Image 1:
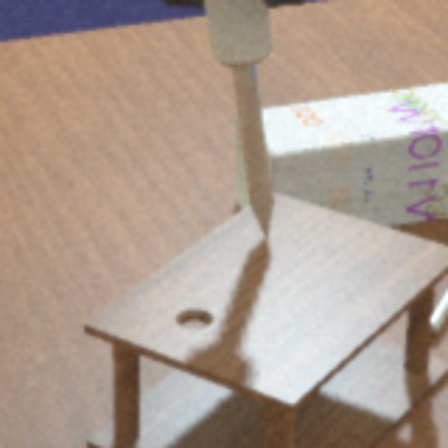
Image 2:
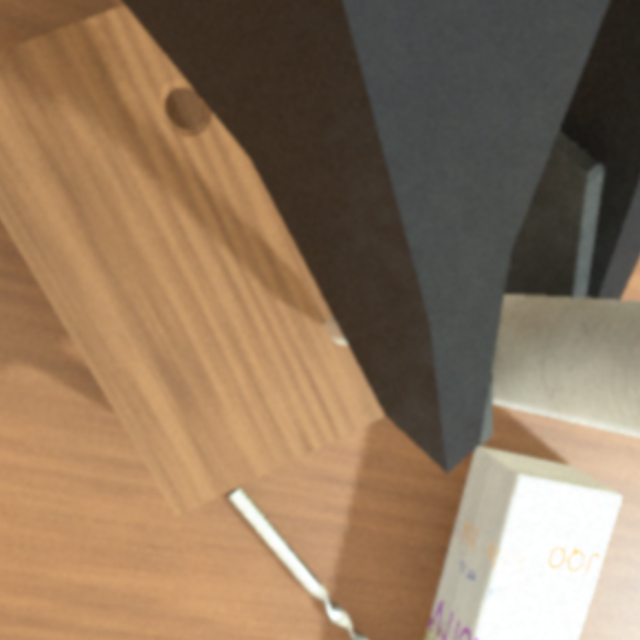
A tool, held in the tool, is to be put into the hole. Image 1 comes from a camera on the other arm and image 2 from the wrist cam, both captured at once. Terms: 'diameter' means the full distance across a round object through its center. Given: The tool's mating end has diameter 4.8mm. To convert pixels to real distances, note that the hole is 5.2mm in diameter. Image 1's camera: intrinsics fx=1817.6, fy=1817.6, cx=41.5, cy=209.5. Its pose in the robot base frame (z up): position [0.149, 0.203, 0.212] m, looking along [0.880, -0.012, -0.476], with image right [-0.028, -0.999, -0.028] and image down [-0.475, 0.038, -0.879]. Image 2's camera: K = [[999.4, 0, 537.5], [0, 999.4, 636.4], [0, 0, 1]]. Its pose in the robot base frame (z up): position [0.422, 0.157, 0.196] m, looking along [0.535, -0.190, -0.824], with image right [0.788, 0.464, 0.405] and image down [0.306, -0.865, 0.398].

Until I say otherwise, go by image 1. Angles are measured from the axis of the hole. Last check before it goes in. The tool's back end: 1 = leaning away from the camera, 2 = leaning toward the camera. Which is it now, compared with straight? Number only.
1
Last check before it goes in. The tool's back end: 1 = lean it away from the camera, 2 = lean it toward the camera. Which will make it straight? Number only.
2
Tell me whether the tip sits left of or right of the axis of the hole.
right
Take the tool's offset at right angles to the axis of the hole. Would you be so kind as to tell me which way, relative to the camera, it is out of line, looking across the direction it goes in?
Away from the camera
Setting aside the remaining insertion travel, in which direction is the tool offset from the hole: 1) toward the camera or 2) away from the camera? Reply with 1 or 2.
2
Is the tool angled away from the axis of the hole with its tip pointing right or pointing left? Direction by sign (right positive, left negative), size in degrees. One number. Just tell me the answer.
8
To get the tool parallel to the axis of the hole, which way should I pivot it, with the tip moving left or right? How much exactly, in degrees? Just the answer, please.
left, 8 degrees
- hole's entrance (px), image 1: (194, 319)
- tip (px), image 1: (266, 236)
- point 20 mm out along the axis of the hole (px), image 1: (196, 224)
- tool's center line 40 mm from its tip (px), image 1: (242, 49)
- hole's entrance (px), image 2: (185, 108)
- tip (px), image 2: (325, 325)
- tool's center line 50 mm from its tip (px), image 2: (474, 346)
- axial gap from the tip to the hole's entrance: 0 mm
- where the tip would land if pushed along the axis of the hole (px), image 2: (325, 325)
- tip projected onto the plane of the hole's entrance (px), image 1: (266, 237)
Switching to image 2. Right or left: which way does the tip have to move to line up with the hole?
left
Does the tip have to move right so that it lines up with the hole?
no
